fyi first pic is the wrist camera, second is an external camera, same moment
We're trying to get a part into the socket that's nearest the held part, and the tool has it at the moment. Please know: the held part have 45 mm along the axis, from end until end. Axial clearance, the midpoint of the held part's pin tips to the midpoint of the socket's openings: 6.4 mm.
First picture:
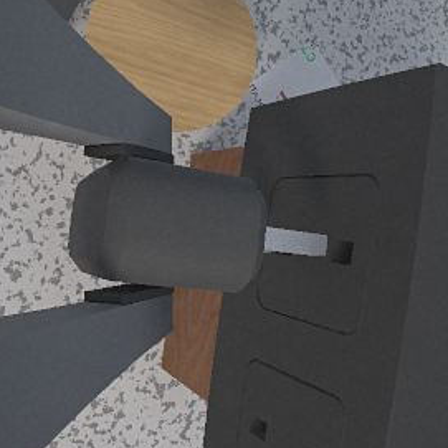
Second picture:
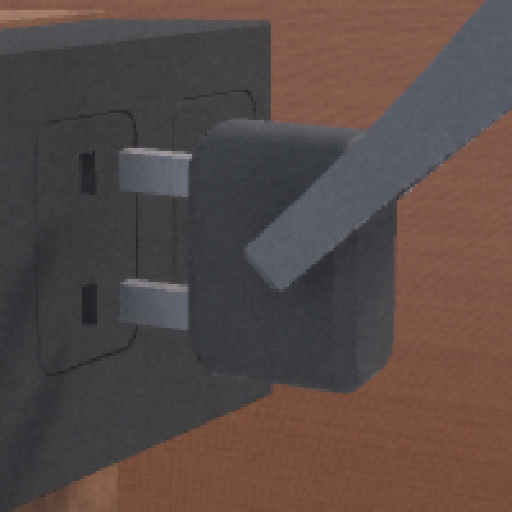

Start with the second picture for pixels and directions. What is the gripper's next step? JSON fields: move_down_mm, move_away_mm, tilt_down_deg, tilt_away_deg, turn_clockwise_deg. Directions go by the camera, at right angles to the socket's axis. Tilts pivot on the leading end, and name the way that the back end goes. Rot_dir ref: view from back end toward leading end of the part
{"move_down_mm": 1.4, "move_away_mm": 0.2, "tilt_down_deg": -2, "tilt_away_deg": -1, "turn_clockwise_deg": 4}
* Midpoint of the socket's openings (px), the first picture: (310, 248)
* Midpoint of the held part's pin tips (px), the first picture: (290, 245)
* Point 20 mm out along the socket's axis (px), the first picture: (232, 236)
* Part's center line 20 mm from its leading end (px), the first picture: (206, 234)
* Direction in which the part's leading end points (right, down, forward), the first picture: [0.84, 0.15, 0.53]
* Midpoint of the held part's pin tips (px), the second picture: (122, 234)
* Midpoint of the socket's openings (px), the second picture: (88, 240)
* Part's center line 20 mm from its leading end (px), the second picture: (232, 247)
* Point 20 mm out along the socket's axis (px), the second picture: (195, 248)
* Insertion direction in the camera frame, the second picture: [-0.85, -0.04, 0.52]
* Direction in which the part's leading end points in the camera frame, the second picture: [-0.86, -0.08, 0.50]
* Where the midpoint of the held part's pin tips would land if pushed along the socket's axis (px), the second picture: (88, 231)
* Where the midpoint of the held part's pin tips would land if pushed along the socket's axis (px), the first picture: (314, 248)
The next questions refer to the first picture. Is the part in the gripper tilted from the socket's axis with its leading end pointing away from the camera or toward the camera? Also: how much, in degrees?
Toward, 2 deg
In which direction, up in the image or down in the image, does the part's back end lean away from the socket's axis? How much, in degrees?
Down, 1 deg
